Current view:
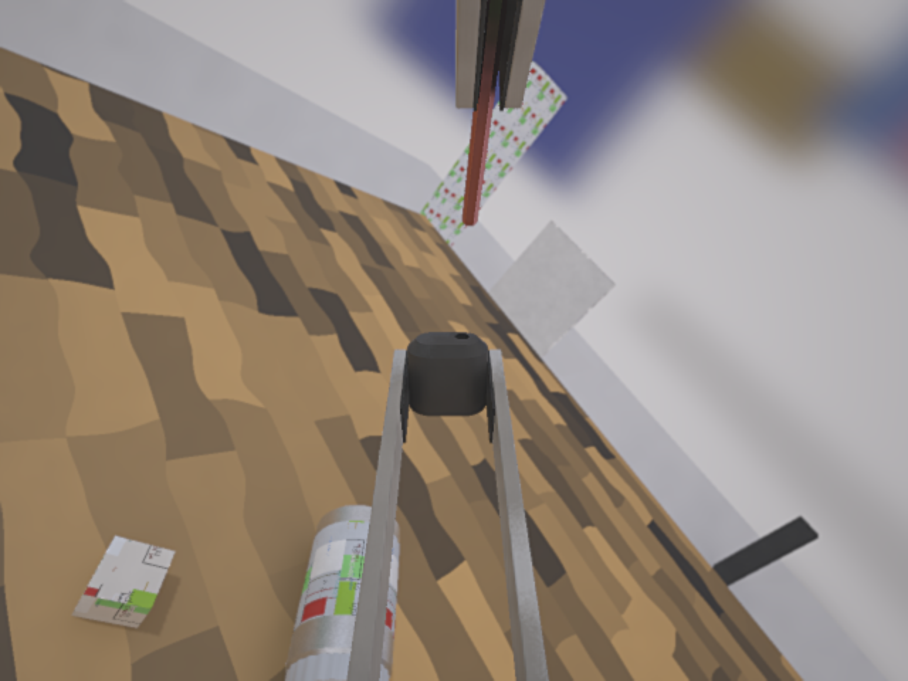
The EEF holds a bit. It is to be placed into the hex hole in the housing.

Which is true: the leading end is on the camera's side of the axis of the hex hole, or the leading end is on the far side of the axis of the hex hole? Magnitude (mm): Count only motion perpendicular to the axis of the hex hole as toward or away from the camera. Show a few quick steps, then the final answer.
Leading end at (469,222), hex hole at (462,336)
Gap along the axis ≈ 29.1 mm
Pushed straight in, it lands at (467,332)
Its miss has a component of 3.9 px away from the camera
Scale that way ≈ 1.54 px/mm
Offset = 3.9 / 1.54 = 2.5 mm
Answer: far side, 2.5 mm

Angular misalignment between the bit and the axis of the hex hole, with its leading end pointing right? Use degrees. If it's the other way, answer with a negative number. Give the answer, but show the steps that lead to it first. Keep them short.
Leading end at (469,222)
30 mm back along its center line: (485,91)
If it were straight, that would be at (472,79)
The difference has a component of 12.0 px right
At about 4.96 px/mm, that's 12.0 / 4.96 = 2.4 mm
Its tail end leans asin(2.4 / 30) = 5° that way, so its leading end points left
Answer: -5

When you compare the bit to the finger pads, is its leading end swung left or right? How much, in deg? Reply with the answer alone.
left, 4°

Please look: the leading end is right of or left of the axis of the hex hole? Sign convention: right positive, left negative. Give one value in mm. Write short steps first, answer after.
Leading end at (469,222), hex hole at (462,336)
Gap along the axis ≈ 29.1 mm
Pushed straight in, it lands at (467,332)
Its miss has a component of 5.1 px right
Scale that way ≈ 3.77 px/mm
Offset = 5.1 / 3.77 = 1.4 mm
Answer: 1.4

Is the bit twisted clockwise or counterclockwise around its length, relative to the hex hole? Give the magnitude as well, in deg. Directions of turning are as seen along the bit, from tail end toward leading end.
Can't tell exactly from this view: probably between 27° clockwise and 14° counterclockwise. I'd look again from closer, or from another side.

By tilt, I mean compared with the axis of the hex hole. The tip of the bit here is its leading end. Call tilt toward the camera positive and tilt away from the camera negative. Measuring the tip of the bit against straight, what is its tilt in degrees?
-26°

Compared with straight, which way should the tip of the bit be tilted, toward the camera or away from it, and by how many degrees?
Toward the camera, 26°
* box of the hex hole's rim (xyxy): [454, 333, 469, 339]
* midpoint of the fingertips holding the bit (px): (487,82)
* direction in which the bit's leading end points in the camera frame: [-0.06, 0.62, 0.78]
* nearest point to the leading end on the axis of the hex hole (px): (463,224)
